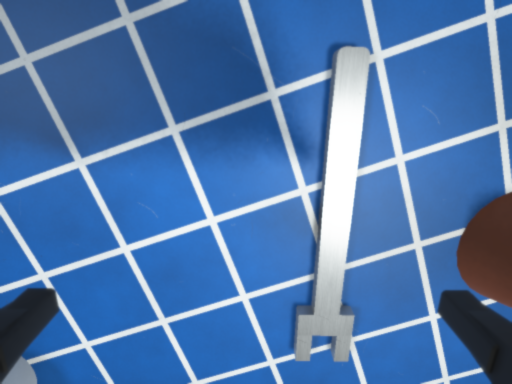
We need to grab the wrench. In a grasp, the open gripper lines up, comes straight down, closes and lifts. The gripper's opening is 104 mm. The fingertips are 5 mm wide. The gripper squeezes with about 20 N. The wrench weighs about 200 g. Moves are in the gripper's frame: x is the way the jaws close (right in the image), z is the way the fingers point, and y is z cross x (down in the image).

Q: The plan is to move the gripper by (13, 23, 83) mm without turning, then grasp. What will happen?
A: It's held firmly, and lifts cleanly.
